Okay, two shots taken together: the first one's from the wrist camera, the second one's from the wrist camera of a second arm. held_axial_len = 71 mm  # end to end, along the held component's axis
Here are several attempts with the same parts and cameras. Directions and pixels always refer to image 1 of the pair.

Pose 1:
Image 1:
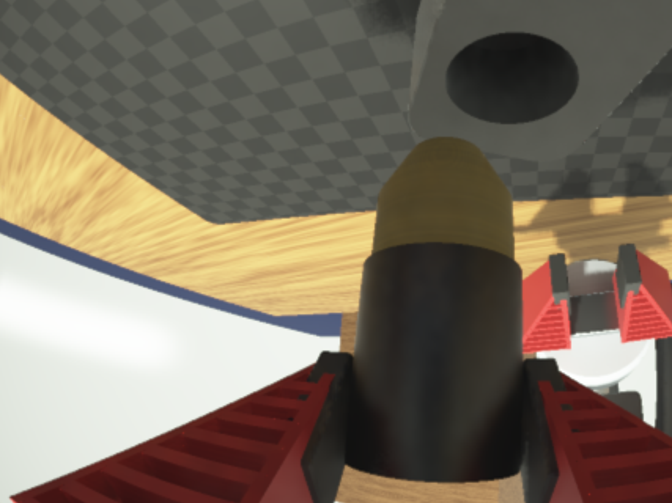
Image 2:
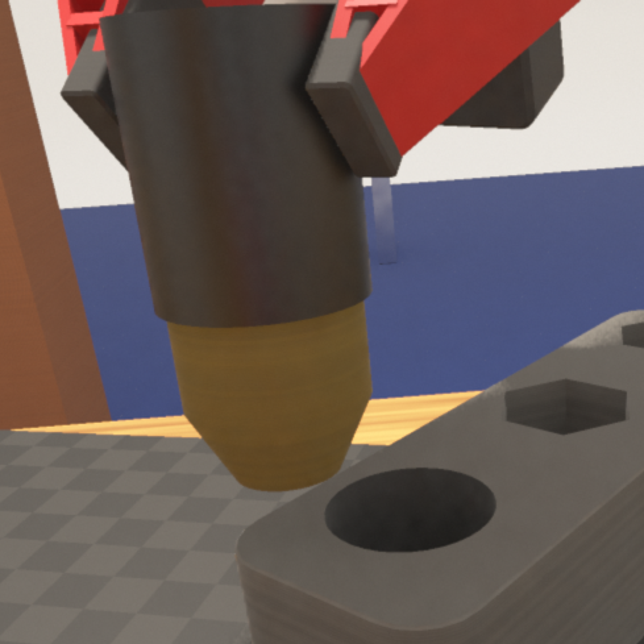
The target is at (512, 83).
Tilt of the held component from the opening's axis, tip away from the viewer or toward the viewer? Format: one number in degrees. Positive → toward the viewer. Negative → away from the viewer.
-2
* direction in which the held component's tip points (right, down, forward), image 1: [0.06, -0.92, 0.38]

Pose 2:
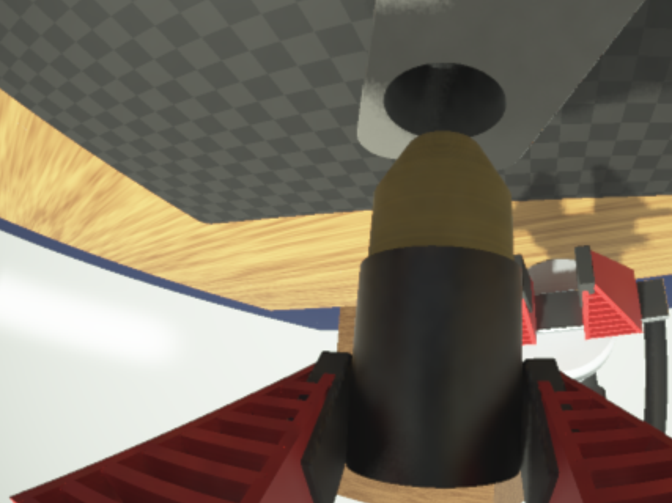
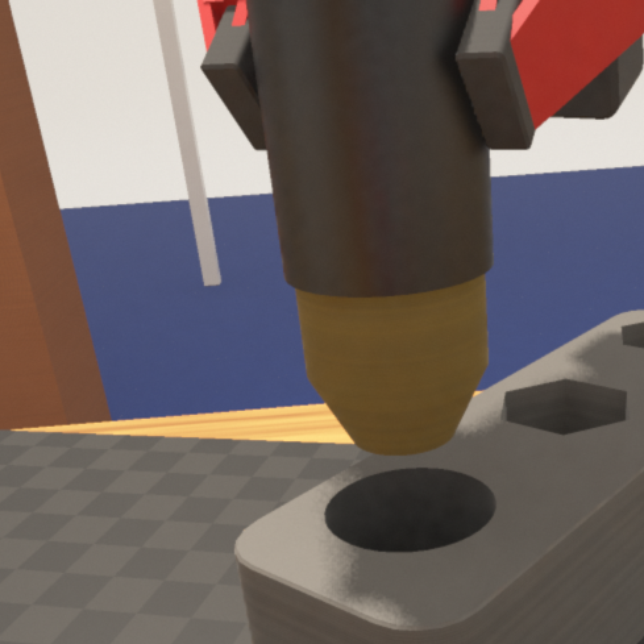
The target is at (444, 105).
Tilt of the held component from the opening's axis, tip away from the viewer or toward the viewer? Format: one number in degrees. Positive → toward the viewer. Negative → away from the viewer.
0
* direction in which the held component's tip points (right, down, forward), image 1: [0.04, -0.94, 0.33]

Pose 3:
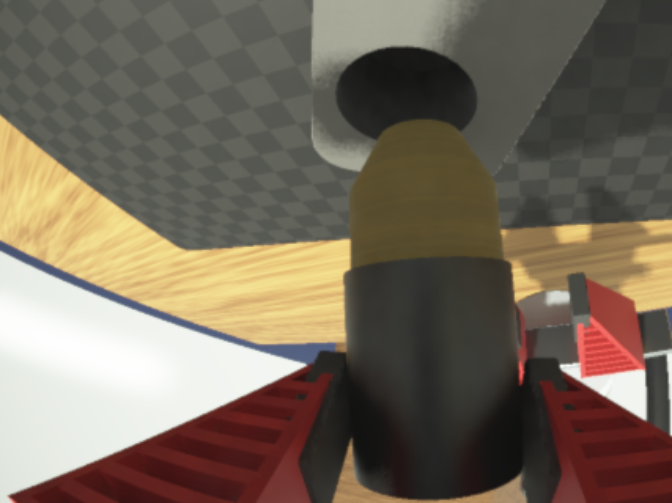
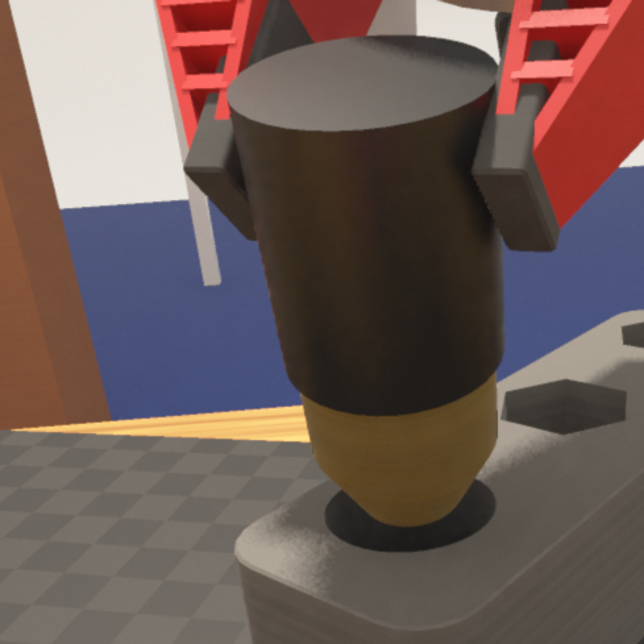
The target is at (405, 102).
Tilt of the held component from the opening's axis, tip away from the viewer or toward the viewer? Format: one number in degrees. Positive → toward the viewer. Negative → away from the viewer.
13
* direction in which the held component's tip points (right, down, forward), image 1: [-0.06, -0.98, 0.20]

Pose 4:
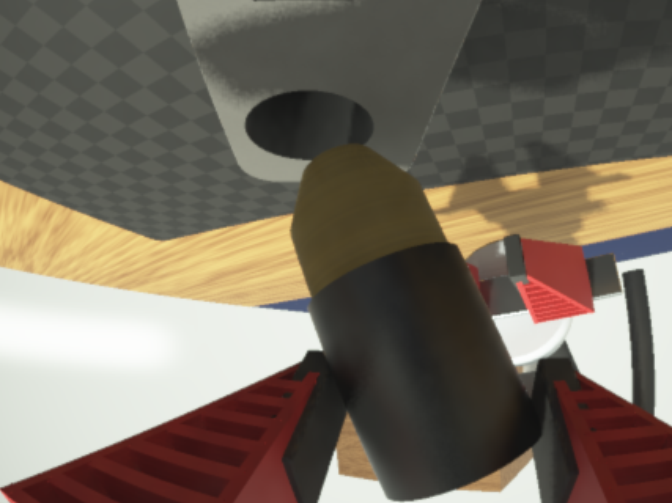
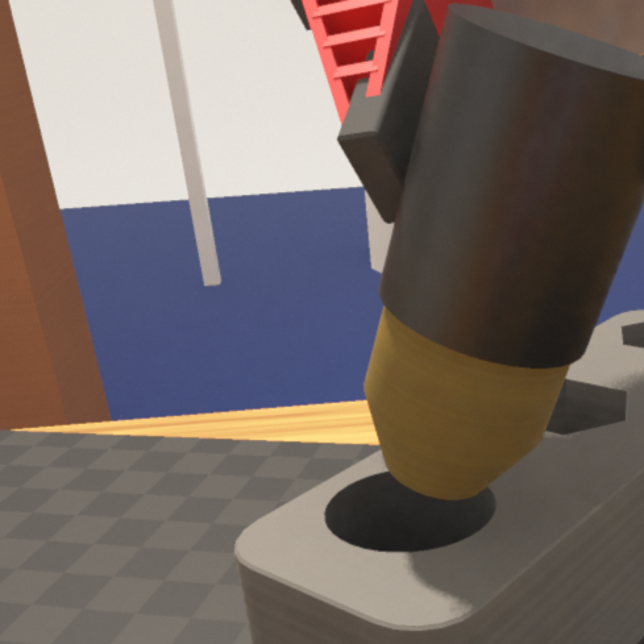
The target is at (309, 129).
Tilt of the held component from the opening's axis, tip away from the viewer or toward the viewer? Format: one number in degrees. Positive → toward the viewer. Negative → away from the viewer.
-8
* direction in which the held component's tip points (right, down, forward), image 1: [-0.40, -0.87, 0.29]

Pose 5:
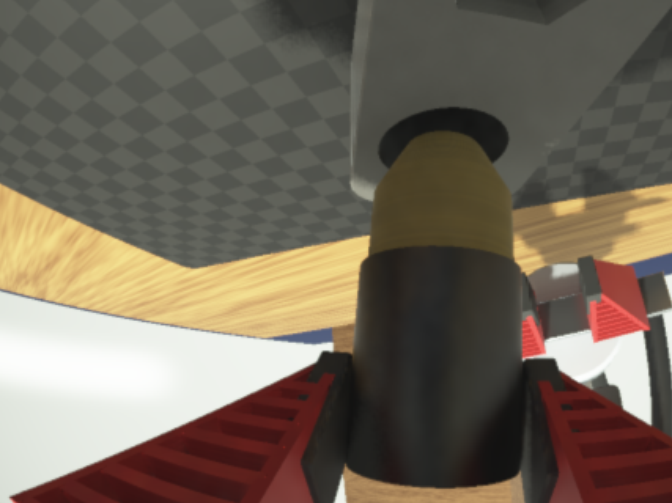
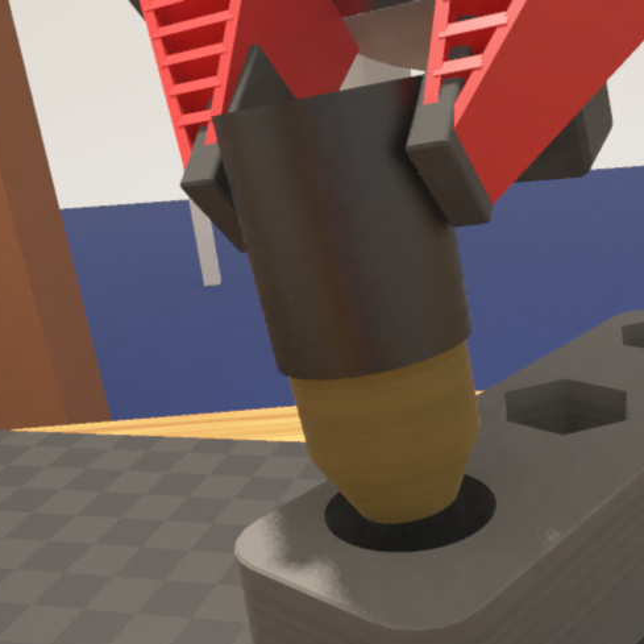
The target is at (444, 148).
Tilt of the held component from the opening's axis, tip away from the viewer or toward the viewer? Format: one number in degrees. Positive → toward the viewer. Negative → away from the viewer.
-1
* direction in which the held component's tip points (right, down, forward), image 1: [0.04, -0.94, 0.33]
